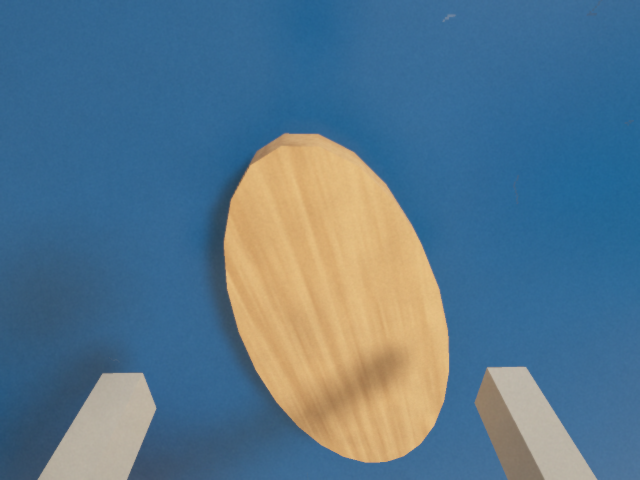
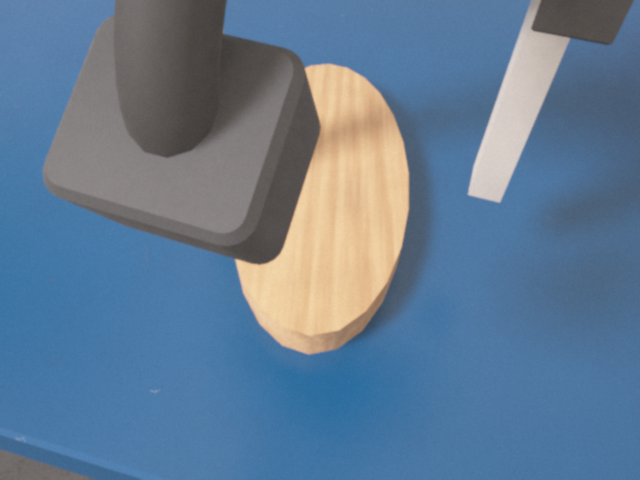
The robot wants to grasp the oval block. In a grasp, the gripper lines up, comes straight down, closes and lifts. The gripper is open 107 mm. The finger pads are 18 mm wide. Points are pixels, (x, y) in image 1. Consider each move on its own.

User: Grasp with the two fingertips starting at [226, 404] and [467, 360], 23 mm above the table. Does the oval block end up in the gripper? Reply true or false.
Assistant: false

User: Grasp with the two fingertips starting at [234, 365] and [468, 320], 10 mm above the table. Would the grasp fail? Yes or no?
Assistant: No

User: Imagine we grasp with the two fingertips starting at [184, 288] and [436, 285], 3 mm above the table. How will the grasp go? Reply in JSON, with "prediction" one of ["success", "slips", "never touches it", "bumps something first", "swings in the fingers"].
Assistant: {"prediction": "bumps something first"}
